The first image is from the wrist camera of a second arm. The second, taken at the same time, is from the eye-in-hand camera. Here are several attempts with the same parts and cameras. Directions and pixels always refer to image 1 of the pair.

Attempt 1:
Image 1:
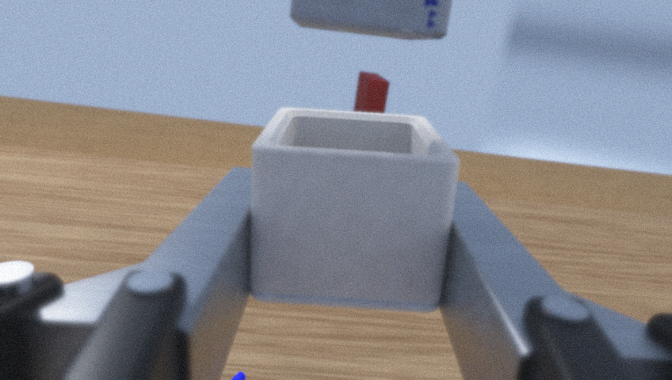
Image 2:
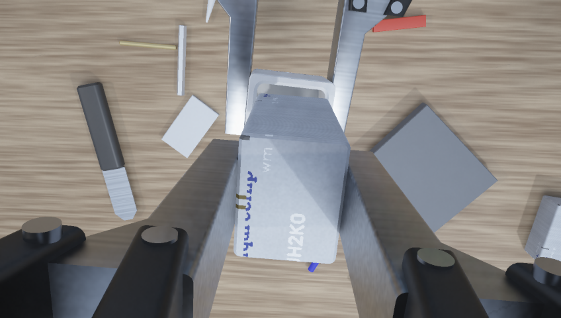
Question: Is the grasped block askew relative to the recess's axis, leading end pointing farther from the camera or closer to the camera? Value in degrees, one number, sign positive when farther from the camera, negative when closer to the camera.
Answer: -3
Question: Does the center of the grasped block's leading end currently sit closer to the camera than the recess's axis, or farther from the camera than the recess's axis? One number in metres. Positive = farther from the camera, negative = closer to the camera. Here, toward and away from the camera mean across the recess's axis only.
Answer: 0.000
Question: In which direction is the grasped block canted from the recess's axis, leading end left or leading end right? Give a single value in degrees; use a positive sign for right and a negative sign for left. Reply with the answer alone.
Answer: -3

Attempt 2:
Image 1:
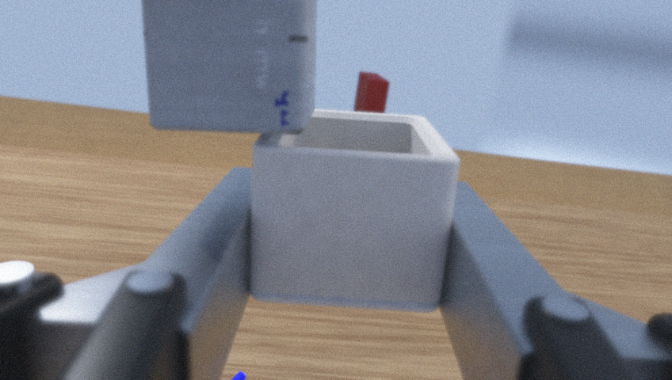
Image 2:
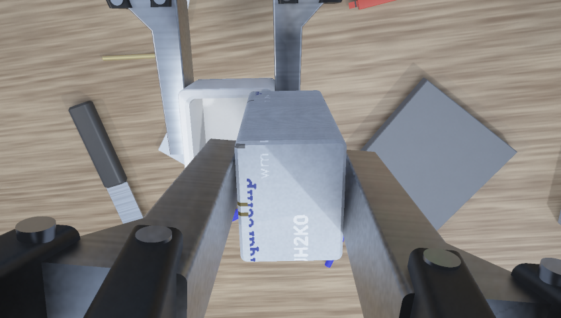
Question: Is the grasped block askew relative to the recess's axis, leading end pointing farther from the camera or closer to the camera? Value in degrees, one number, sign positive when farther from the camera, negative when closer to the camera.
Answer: -3
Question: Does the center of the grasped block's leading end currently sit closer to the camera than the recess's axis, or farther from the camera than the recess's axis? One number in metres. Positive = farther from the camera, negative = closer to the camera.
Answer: -0.002
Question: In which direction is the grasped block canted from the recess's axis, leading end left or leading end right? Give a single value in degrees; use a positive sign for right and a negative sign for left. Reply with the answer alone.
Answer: 2
